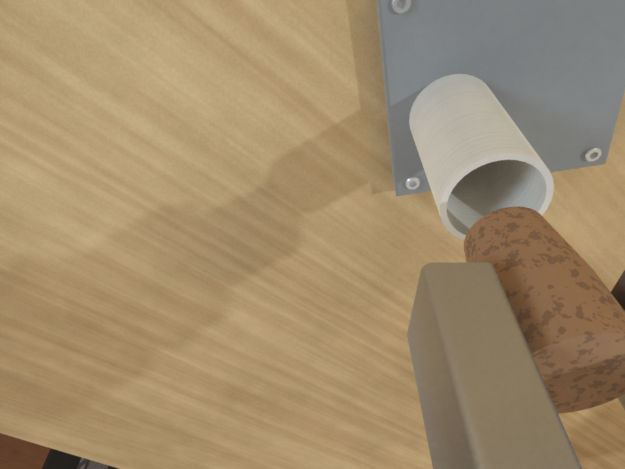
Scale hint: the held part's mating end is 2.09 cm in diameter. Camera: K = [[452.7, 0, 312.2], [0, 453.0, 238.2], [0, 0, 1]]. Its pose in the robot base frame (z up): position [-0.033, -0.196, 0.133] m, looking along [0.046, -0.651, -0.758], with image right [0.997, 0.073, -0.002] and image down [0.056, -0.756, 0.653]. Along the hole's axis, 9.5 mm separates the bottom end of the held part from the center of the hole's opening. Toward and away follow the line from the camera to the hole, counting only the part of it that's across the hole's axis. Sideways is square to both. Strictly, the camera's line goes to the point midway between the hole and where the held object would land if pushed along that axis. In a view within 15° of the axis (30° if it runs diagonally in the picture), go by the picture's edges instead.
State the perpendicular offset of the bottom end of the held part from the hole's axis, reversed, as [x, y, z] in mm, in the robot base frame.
[0.2, 2.6, 0.0]
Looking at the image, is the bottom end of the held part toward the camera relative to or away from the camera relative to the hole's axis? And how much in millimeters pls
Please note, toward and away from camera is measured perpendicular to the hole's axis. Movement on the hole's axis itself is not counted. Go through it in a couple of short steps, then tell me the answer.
Tip at (504, 238), hole at (495, 201)
Gap along the axis ≈ 9.5 mm
Pushed straight in, it lands at (491, 210)
Its miss has a component of 6.5 px away from the camera
Scale that way ≈ 3.37 px/mm
Offset = 6.5 / 3.37 = 1.9 mm
Answer: 1.9 mm away
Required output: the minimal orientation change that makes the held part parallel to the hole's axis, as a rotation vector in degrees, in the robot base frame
[0, -1, 0]
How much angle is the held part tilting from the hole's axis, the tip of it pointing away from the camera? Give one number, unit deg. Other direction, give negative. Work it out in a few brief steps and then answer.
Tip at (504, 238)
30 mm back along its center line: (568, 362)
If it were straight, that would be at (564, 362)
The difference has a component of 1.2 px away from the camera
At about 3.43 px/mm, that's 1.2 / 3.43 = 0.3 mm
Its back end leans asin(0.3 / 30) = 1° that way, so its tip points toward the camera
Answer: -1
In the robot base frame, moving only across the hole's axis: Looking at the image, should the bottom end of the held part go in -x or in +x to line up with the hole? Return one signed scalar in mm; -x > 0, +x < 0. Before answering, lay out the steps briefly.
Move right ≈ 1.7 mm, along [0.79, 0.61, 0.00]
Move away from the camera ≈ -1.9 mm, along [0.61, -0.79, 0.00]
x: 1.7 × 0.79 + -1.9 × 0.61 = 0.2 mm
Answer: -0.2
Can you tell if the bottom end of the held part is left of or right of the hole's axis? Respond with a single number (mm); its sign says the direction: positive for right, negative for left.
-1.7
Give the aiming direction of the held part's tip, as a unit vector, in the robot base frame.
[-0.02, 0.00, -1.00]
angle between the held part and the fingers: 1°
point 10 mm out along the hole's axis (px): (510, 230)
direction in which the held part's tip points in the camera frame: [-0.02, -0.65, 0.76]
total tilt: 1°
